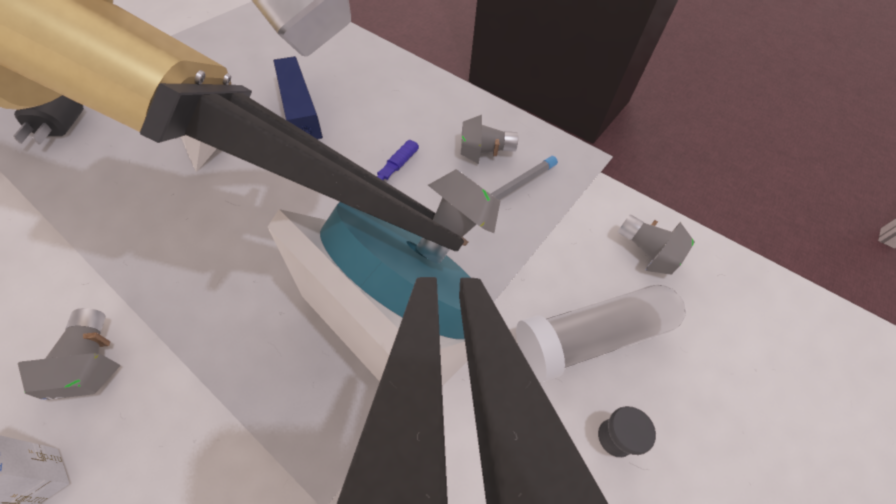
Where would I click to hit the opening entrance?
(419, 250)
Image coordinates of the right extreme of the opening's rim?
(431, 259)
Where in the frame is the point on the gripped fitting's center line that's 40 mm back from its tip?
(475, 189)
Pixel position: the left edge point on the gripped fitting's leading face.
(416, 246)
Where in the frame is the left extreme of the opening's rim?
(406, 241)
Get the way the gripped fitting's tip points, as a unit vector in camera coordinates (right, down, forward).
[-0.58, 0.79, 0.18]
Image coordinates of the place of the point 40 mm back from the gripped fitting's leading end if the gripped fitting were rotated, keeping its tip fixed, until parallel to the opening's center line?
(475, 189)
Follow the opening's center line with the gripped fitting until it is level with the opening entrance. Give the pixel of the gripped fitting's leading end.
(422, 262)
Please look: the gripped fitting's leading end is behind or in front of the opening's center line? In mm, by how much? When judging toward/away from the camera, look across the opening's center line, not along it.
Hard to tell from this view: somewhere between 23 mm in front and 12 mm in front. I'd look again from closer, or from another side.
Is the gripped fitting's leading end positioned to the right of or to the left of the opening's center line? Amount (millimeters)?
Right, 5 mm
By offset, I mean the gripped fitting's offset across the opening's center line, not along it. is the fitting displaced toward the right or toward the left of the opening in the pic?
toward the right
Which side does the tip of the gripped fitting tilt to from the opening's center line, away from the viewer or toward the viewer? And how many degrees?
0.0°
